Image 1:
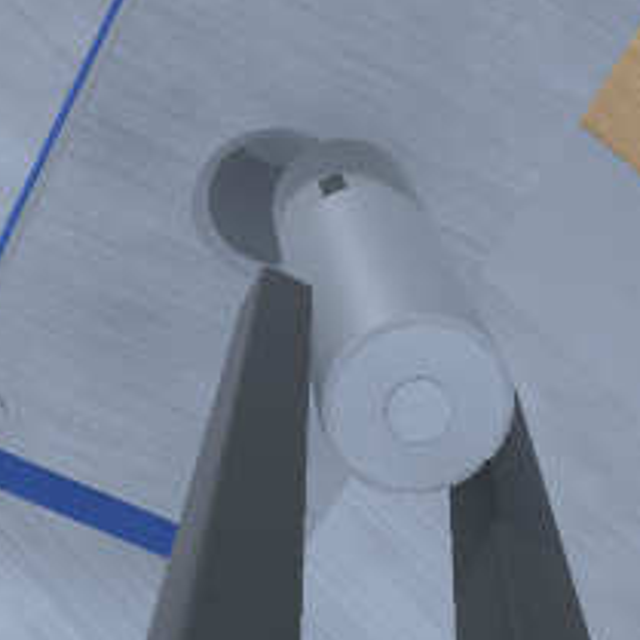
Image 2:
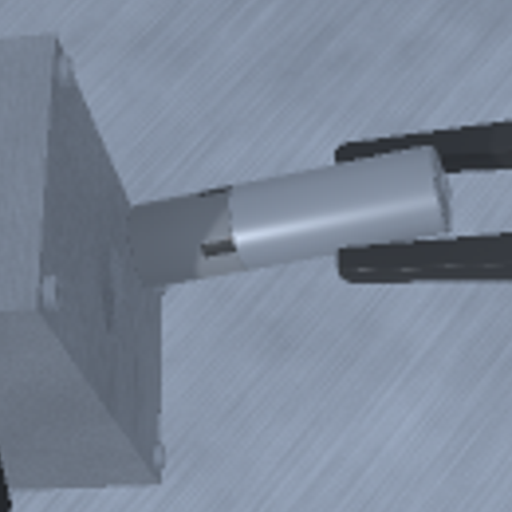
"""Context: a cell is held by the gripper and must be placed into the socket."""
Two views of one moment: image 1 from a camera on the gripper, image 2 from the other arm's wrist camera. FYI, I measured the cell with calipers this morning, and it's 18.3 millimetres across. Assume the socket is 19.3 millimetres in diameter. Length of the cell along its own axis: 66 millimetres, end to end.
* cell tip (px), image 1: (343, 206)
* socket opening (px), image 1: (277, 208)
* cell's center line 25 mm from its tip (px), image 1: (366, 268)
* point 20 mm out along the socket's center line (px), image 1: (271, 277)
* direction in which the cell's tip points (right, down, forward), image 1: [-0.12, -0.34, 0.93]
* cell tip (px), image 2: (143, 246)
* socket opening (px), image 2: (112, 289)
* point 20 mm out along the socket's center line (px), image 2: (203, 283)
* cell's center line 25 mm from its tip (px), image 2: (254, 225)
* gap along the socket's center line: 8.4 mm
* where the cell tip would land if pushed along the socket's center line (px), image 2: (105, 249)
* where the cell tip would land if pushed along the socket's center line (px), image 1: (343, 179)
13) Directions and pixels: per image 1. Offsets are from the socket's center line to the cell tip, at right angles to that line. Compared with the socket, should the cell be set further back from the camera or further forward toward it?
Further back
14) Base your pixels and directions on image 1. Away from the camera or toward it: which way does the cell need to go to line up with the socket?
away
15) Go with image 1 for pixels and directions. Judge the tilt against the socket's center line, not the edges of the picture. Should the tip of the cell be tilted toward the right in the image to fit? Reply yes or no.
yes
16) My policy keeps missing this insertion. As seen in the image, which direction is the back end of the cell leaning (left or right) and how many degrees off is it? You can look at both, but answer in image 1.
Right, 6 degrees
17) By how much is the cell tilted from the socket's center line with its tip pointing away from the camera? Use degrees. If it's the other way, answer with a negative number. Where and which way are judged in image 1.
9
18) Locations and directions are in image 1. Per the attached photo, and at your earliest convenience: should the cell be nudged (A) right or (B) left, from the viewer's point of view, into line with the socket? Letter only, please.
B
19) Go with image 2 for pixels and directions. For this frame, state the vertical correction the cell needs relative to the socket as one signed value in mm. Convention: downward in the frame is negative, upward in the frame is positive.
-8.8 mm
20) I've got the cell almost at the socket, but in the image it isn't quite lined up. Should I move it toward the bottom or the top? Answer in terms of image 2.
bottom
